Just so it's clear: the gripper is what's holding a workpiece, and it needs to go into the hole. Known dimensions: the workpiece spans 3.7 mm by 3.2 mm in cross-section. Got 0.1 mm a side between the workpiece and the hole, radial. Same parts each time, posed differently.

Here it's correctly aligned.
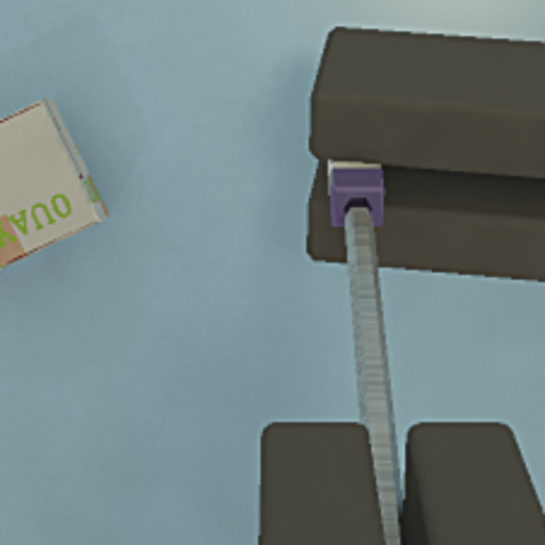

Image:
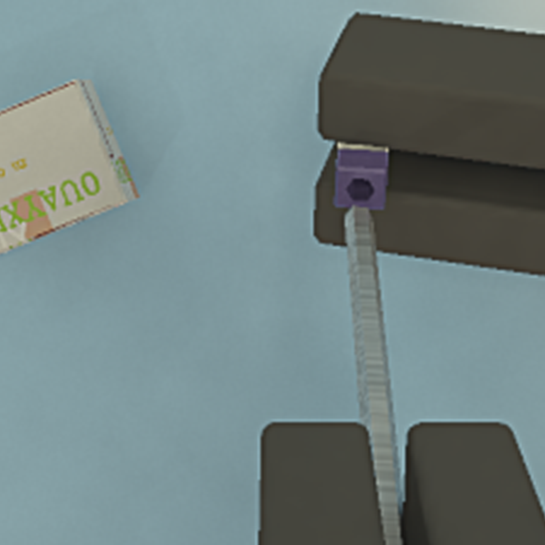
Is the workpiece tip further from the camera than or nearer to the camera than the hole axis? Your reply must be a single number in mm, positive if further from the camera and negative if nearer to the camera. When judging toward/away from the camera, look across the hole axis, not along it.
2.0

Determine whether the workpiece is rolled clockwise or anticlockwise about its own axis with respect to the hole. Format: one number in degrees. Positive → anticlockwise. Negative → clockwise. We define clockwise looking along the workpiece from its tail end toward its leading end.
-3

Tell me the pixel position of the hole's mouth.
(360, 190)

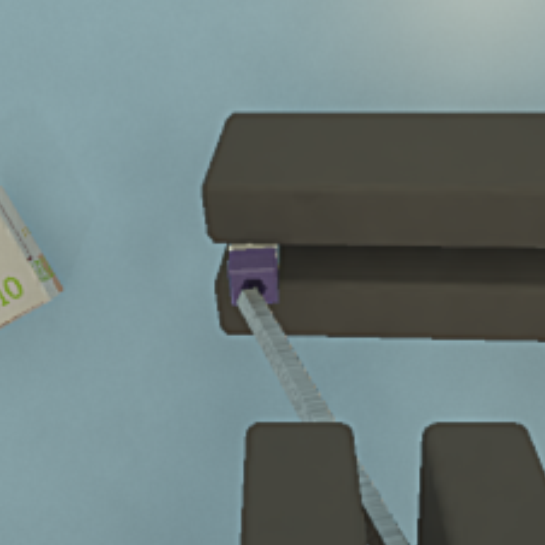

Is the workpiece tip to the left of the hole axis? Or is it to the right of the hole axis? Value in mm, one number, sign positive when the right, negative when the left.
-0.5

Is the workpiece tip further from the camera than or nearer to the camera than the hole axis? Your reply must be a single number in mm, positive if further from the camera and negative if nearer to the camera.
-4.2

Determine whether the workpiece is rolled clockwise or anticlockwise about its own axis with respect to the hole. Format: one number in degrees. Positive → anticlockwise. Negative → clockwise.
-3

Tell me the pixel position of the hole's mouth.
(253, 288)

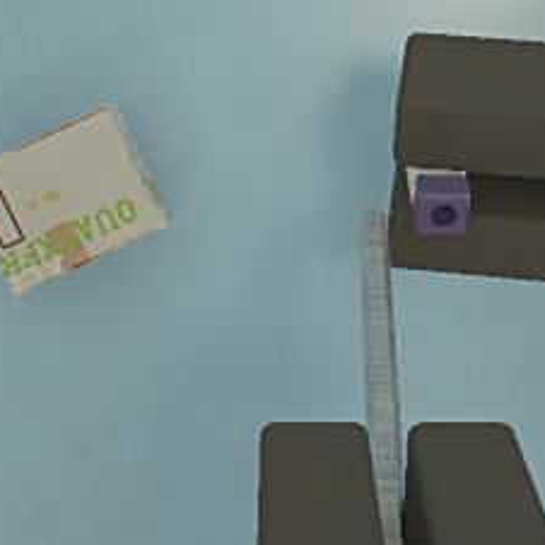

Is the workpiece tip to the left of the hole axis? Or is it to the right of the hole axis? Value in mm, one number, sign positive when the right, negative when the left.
-9.1

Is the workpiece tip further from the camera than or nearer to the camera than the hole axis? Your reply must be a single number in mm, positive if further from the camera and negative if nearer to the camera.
-1.7

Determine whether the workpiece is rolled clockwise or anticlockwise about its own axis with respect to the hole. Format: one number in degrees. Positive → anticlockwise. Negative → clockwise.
0

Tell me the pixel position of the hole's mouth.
(443, 216)

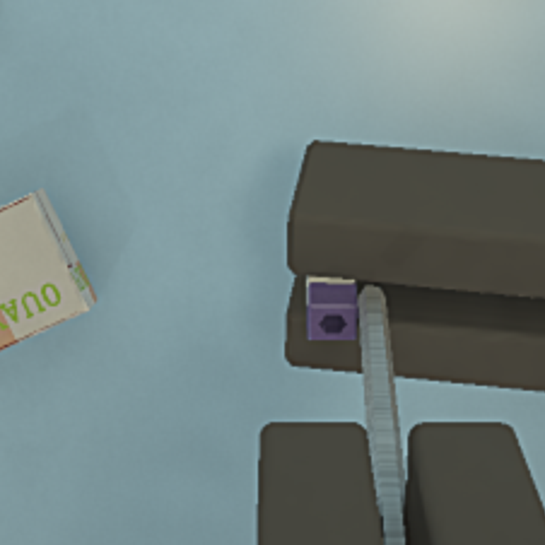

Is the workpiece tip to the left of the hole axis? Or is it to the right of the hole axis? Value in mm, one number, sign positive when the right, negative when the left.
5.6

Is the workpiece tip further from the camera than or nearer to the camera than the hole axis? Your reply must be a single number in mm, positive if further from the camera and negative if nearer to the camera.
-4.6

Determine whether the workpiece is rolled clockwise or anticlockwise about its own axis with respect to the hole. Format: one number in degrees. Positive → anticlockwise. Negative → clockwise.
0

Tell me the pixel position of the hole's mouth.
(332, 324)

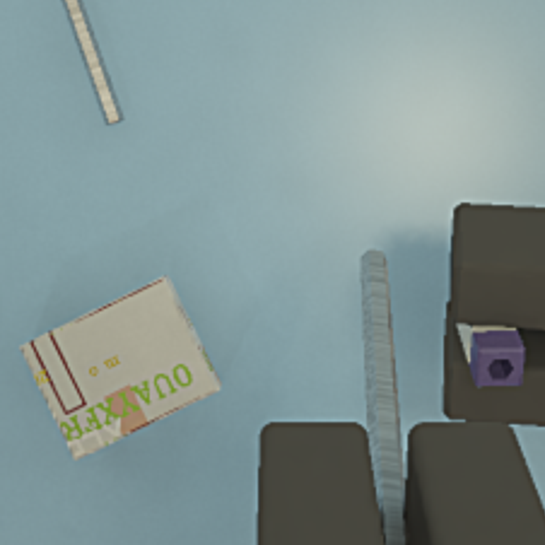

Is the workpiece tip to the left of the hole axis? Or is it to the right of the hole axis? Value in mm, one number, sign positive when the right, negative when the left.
-12.7

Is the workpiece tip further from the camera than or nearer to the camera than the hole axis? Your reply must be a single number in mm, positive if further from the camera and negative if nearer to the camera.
-23.3

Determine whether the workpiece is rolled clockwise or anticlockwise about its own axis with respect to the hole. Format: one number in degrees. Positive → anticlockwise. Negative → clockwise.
-10

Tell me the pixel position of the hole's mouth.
(500, 369)
